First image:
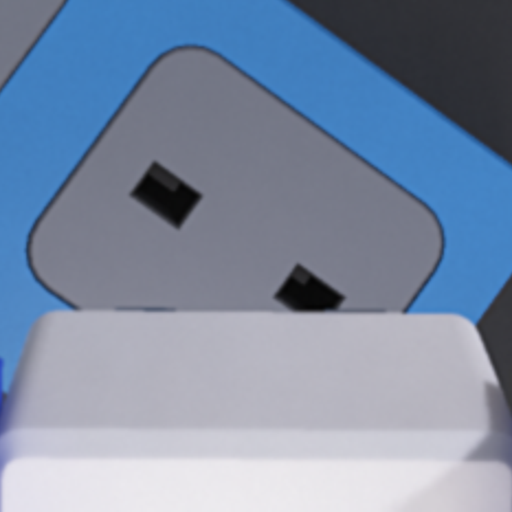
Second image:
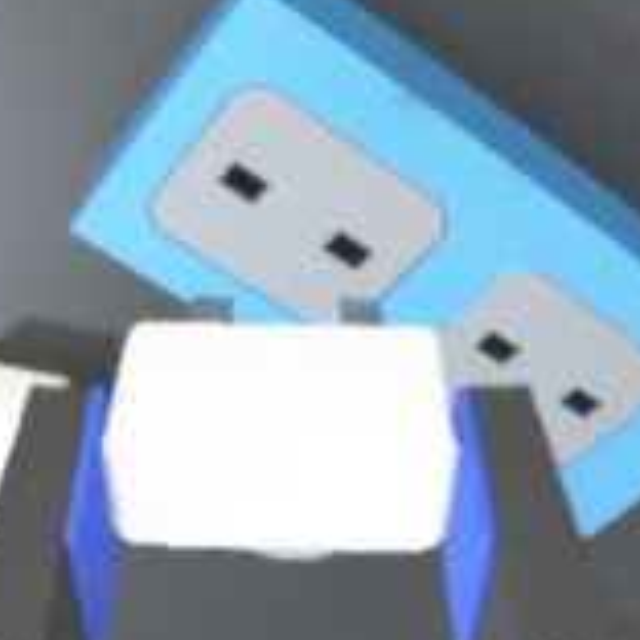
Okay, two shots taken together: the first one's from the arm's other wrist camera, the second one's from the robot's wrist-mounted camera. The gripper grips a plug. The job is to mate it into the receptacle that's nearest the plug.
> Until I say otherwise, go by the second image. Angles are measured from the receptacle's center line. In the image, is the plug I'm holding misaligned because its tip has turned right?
No
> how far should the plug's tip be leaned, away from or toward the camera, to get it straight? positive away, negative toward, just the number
-4.9°
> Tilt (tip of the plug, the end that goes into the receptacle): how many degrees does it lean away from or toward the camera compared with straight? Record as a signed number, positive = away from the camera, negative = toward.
4.9°
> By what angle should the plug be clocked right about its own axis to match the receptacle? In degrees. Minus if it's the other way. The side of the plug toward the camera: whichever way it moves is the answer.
35.6
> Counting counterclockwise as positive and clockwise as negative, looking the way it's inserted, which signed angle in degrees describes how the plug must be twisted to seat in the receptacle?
-35.6°
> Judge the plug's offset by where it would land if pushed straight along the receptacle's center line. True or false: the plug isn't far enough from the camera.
True
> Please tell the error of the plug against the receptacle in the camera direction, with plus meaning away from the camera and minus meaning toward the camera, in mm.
-1.0 mm
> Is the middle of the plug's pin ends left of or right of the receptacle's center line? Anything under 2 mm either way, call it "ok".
ok
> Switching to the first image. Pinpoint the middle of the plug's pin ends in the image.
(250, 325)
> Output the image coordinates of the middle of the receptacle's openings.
(238, 246)
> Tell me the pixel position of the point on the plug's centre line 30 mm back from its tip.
(254, 470)
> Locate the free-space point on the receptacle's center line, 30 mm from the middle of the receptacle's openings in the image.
(259, 327)
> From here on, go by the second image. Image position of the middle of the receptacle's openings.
(296, 217)
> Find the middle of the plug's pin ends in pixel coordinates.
(286, 307)
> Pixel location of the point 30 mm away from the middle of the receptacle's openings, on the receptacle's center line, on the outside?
(280, 325)
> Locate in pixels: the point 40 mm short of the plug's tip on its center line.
(279, 484)
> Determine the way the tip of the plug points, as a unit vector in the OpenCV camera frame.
[0.03, -0.48, 0.88]
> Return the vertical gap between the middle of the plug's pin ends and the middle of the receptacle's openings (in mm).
26.5 mm
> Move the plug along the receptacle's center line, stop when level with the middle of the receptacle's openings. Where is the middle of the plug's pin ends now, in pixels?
(300, 213)
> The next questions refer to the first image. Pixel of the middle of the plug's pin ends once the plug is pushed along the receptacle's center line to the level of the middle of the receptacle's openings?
(233, 253)
